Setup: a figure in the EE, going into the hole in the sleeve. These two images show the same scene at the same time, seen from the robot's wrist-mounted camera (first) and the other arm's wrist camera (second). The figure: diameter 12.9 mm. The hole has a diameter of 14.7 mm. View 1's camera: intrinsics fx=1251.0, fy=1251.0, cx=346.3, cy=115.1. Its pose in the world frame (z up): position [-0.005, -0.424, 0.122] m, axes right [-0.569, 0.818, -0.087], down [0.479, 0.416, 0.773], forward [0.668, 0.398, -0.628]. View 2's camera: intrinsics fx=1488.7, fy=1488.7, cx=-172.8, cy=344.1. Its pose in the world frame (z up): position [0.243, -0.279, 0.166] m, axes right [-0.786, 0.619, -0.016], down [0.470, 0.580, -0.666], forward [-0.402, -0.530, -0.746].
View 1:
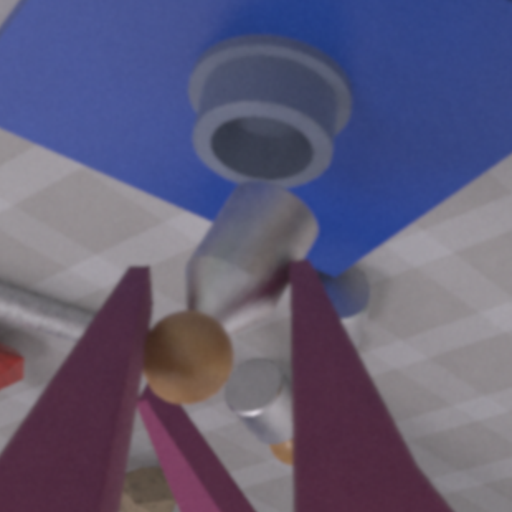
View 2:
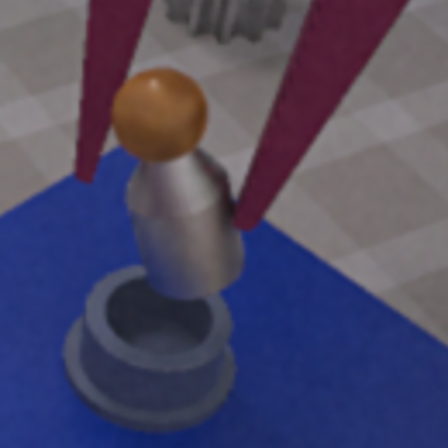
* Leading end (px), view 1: (276, 210)
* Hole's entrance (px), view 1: (261, 148)
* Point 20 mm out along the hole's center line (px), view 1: (242, 269)
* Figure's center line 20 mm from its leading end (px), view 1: (206, 326)
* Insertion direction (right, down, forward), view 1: [0.09, -0.77, 0.63]
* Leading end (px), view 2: (195, 268)
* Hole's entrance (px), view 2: (158, 314)
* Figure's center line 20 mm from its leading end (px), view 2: (167, 147)
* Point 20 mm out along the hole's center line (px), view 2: (182, 207)
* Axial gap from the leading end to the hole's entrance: 10 mm
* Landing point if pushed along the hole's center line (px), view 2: (183, 321)
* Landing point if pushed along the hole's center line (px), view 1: (285, 152)

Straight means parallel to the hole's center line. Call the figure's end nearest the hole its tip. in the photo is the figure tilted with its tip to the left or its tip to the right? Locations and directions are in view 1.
right

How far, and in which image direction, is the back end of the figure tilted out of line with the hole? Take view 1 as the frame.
20° to the left

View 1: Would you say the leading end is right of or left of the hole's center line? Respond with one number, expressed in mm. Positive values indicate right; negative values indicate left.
3

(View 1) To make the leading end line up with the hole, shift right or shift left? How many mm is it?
3 mm left

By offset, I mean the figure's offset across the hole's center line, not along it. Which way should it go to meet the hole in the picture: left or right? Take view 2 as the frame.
Left
